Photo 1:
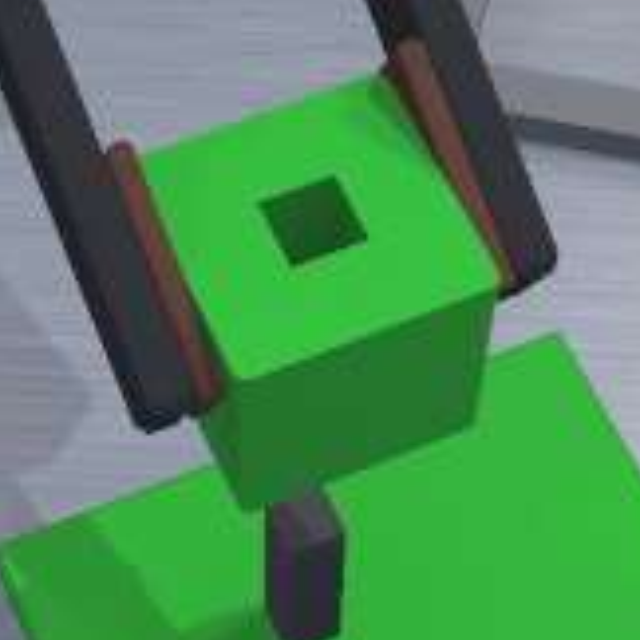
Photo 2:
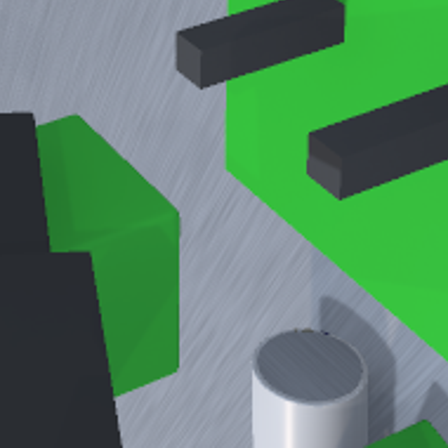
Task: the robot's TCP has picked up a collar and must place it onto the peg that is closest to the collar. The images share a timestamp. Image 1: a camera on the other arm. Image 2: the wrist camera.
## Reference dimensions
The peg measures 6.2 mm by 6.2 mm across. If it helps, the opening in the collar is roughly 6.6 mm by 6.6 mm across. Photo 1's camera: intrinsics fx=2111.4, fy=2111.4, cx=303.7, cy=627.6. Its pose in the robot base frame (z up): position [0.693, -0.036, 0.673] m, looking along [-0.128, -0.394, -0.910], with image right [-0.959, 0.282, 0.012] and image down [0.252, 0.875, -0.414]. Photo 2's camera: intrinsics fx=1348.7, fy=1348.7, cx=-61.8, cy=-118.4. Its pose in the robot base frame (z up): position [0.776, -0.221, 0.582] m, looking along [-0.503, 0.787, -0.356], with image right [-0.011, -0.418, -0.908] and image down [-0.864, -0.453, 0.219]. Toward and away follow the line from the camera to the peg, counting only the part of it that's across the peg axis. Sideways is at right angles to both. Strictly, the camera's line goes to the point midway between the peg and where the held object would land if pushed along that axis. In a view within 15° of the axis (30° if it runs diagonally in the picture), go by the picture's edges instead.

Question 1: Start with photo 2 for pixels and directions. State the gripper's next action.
It's lined up and straight, so slide it straight on.
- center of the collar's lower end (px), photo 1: (309, 368)
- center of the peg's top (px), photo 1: (305, 517)
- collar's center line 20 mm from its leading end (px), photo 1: (312, 233)
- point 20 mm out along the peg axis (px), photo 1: (308, 415)
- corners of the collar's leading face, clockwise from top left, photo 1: (142, 313), (371, 228), (480, 425), (243, 518)
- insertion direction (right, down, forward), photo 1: [-0.01, 0.41, 0.91]
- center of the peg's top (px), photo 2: (323, 166)
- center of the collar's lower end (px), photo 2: (126, 238)
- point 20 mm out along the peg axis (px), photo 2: (184, 217)
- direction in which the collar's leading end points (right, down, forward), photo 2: [0.91, -0.22, 0.36]
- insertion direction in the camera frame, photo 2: [0.91, -0.22, 0.36]
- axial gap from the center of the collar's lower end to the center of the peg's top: 27.9 mm
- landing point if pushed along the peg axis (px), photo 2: (323, 166)
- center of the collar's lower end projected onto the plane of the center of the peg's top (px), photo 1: (305, 517)
